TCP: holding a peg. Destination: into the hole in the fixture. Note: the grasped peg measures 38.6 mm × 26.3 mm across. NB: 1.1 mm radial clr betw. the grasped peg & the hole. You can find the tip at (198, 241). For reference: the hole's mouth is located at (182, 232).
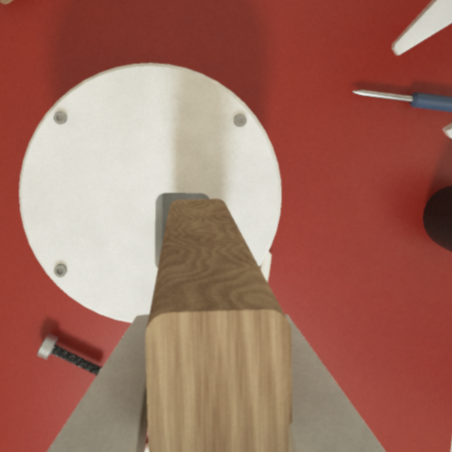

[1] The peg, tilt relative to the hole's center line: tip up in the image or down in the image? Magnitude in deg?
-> Up, 1°
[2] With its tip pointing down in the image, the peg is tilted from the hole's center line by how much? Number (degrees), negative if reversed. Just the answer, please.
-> -1
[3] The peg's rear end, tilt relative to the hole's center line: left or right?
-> Right
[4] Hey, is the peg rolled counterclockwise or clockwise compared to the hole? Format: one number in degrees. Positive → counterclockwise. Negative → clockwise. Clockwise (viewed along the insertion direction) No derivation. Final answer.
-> 2
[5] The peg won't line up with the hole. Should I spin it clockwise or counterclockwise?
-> Spin it 2° clockwise.
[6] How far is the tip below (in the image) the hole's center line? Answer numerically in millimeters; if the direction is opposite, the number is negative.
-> -1.5
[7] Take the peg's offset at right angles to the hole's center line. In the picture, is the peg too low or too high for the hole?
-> It's too high in the picture.
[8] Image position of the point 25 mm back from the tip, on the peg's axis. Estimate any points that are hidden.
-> (200, 258)
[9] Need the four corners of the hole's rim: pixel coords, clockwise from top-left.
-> (155, 192), (211, 193), (210, 272), (154, 271)
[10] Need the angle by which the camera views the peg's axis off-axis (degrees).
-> 15°
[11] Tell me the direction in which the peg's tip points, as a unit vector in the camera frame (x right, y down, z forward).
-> [-0.02, -0.06, 1.00]
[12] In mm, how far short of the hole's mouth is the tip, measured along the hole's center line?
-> Unclear when looking along the axis: about 20 to 43 mm. A side view would settle it.
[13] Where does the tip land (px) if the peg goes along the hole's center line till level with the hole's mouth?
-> (198, 229)
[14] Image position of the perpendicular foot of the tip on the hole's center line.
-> (181, 244)
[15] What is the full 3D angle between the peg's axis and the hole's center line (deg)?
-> 2°
